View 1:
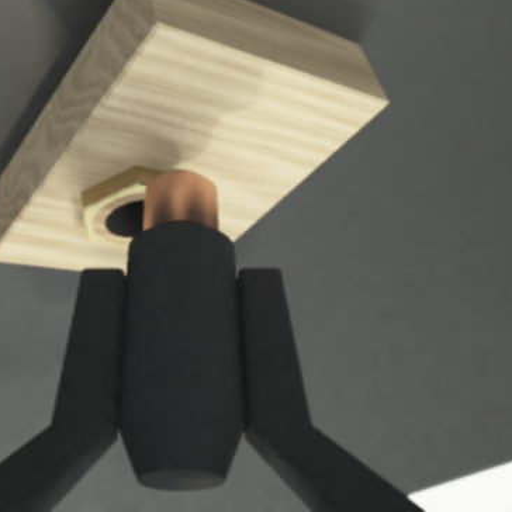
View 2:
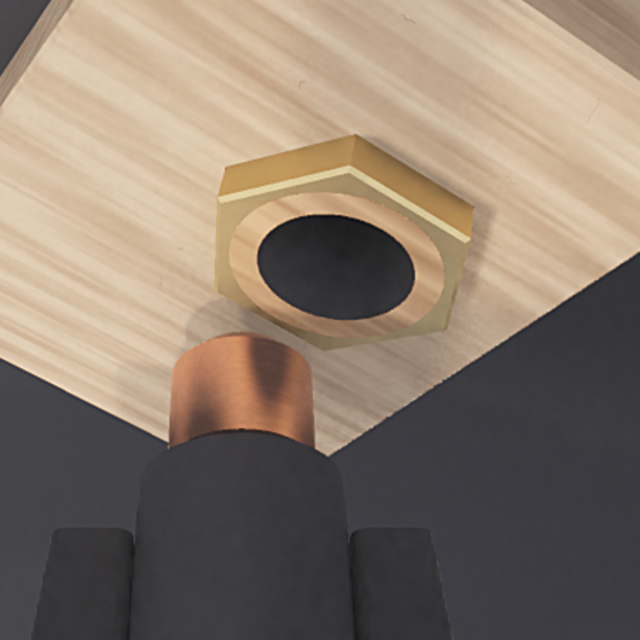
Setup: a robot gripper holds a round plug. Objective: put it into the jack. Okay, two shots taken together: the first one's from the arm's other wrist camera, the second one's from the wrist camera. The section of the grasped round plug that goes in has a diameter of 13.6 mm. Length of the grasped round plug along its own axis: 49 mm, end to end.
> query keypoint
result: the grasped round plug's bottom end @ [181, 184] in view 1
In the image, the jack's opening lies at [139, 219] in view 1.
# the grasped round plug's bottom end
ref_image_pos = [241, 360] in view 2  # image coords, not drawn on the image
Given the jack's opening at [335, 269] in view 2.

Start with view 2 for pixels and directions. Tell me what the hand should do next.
Swing the round plug's rear end 10.7° to the left, pivoting on its tip. Move the round plug 7 mm to the right and 14 mm toward the viewer. Then guide it straight in.
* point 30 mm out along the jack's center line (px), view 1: [164, 367]
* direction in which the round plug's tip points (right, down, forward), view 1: [0.00, -0.74, 0.67]
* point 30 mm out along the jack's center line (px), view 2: [280, 572]
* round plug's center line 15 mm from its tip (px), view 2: [241, 498]
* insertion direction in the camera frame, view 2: [0.19, -0.72, 0.67]
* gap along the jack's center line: 2 mm
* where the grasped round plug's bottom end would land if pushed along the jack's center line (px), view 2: [245, 345]
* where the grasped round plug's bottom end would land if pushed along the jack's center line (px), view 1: [179, 175]

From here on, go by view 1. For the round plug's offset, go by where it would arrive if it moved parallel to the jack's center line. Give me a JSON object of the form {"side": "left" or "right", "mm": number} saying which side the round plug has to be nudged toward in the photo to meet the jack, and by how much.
{"side": "left", "mm": 9}

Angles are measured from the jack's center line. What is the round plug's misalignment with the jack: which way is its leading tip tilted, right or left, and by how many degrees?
Right, 10.5 degrees

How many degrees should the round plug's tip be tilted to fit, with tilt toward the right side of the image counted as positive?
-10.5°
